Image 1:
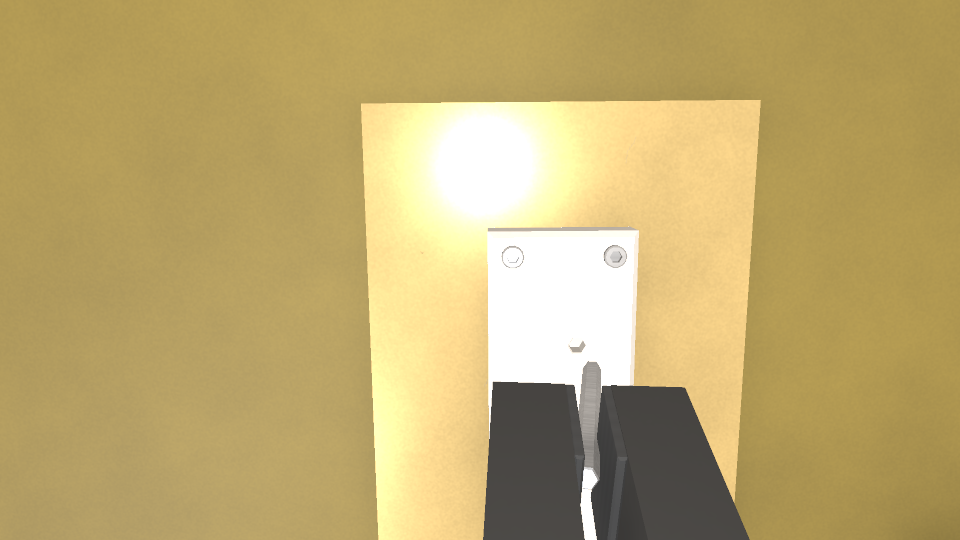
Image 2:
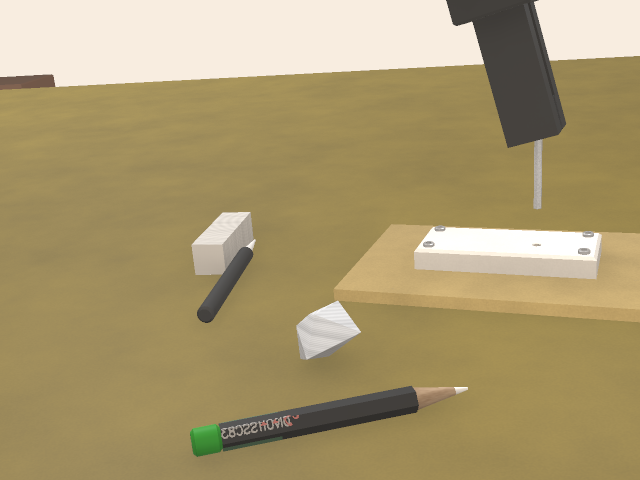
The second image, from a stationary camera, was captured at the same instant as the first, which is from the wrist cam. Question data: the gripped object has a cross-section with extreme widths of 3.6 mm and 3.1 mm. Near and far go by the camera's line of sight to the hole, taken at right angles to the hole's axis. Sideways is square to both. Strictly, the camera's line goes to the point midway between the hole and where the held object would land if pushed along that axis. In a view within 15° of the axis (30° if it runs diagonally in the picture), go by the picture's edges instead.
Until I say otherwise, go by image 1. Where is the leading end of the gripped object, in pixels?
[592, 368]

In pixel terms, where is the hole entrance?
[577, 345]

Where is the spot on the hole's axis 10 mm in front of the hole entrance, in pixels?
[584, 359]

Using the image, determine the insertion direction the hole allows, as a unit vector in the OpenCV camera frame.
[0.01, -0.16, 0.99]

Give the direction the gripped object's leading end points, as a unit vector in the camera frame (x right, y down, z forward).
[0.20, -0.18, 0.96]

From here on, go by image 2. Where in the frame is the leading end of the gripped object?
[537, 208]

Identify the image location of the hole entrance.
[536, 244]

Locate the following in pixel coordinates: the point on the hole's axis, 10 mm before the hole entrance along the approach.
[536, 222]

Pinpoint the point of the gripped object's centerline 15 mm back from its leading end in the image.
[537, 174]

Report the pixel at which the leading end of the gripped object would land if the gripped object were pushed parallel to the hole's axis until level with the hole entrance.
[537, 244]

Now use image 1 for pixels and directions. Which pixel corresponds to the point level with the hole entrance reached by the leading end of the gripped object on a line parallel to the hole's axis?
[579, 344]

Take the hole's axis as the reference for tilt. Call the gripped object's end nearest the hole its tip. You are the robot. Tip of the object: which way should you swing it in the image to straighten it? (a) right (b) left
b

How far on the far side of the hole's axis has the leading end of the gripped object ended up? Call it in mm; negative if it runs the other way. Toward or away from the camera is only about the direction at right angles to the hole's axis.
0

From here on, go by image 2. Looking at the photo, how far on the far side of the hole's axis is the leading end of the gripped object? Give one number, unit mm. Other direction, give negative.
0

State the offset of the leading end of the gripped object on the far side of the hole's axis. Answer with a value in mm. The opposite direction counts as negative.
0
